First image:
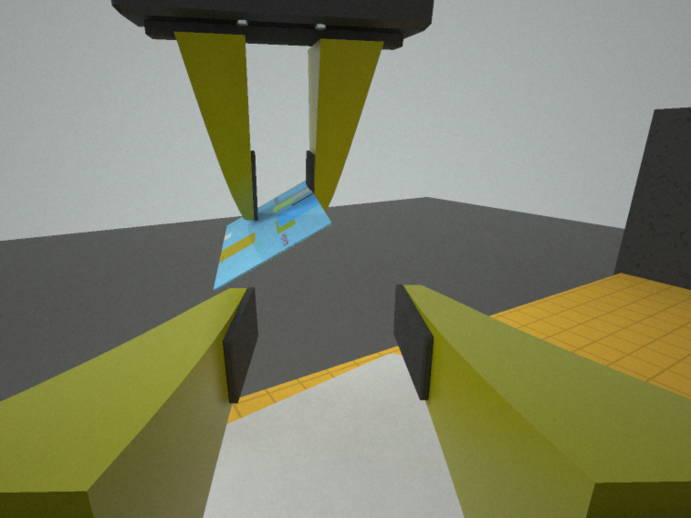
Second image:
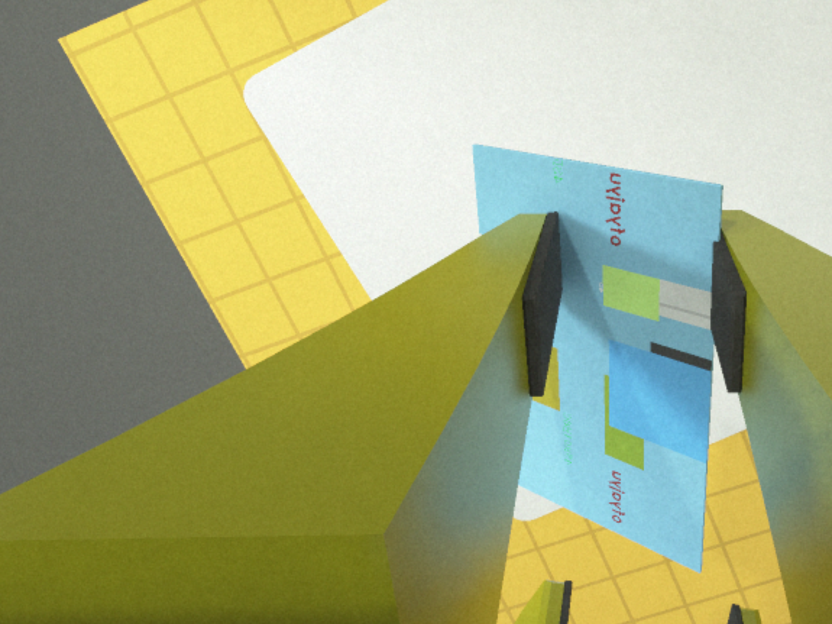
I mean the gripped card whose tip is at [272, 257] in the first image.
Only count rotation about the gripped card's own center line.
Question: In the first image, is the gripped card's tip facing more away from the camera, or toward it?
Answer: toward

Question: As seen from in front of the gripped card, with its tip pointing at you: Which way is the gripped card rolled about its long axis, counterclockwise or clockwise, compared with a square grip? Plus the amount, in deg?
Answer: counterclockwise, 30°

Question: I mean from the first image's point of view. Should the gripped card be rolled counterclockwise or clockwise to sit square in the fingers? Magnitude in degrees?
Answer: clockwise, 30°

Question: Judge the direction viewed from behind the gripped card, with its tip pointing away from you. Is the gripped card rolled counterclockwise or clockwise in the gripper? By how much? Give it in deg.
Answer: clockwise, 30°

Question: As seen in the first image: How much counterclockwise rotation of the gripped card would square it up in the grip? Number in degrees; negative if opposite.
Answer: -30
